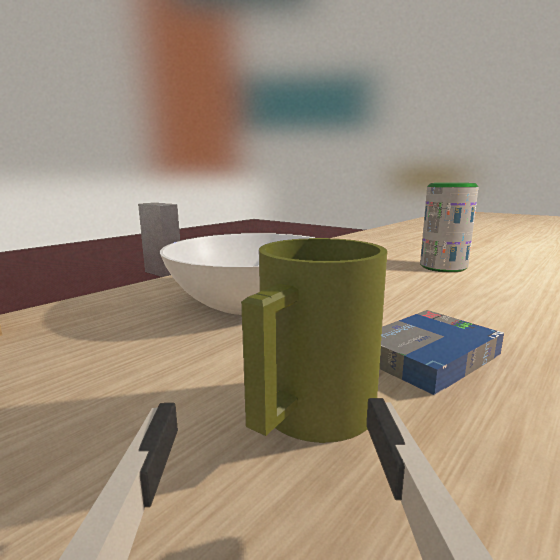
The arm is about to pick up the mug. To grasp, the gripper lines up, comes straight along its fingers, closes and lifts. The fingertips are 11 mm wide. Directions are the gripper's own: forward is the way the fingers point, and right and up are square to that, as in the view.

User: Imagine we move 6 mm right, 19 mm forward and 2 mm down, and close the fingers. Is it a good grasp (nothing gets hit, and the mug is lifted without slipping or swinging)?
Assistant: No.
